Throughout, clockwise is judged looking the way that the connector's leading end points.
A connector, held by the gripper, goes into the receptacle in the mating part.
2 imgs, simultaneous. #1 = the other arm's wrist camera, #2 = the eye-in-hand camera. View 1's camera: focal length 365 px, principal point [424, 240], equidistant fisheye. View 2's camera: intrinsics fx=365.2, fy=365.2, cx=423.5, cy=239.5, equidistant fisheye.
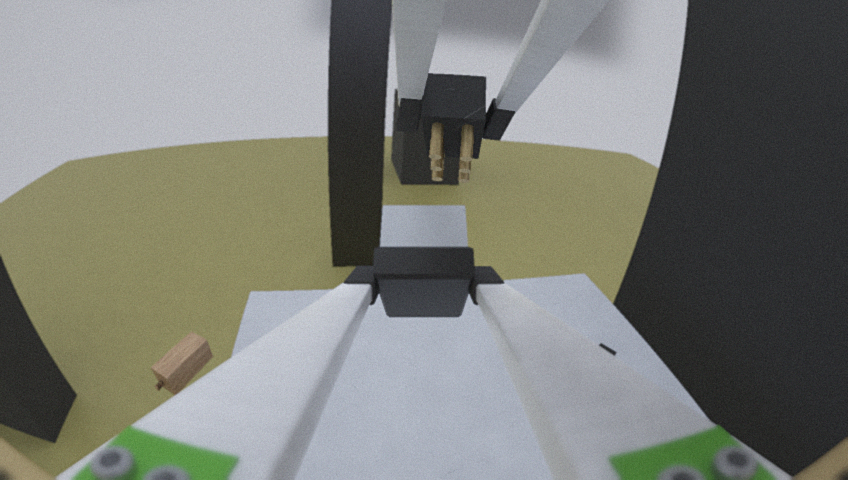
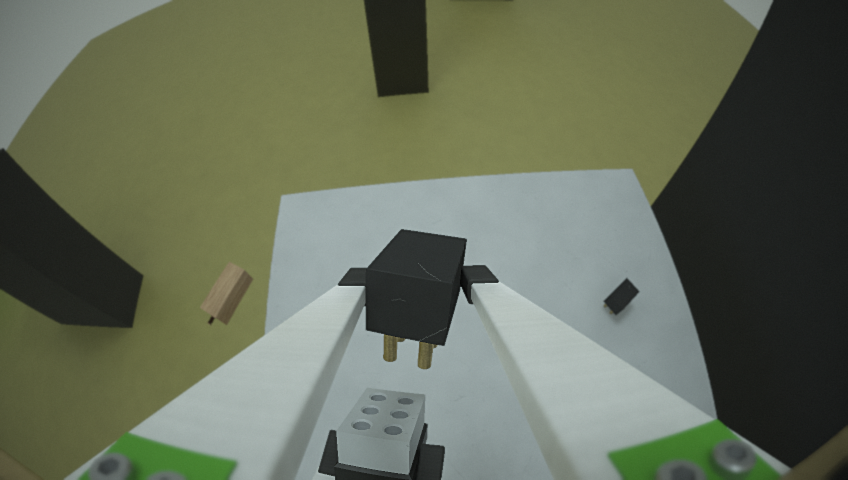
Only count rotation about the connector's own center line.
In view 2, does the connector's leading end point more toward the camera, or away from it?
away
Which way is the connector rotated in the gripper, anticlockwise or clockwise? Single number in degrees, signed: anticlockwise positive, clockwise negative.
-14
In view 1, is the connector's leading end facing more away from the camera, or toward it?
toward
